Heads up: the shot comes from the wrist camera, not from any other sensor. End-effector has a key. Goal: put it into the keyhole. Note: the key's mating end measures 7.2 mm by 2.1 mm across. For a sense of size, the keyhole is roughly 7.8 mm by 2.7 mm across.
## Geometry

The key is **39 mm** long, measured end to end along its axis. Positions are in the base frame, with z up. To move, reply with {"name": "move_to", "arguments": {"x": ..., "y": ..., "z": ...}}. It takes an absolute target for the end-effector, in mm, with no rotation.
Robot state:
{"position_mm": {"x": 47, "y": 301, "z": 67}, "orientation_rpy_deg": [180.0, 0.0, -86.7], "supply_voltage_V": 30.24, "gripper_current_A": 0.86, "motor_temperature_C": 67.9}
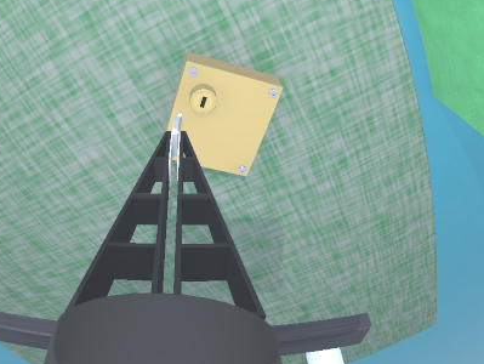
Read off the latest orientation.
[180.0, 0.0, -86.7]

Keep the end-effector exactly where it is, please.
{"name": "move_to", "arguments": {"x": 47, "y": 301, "z": 67}}
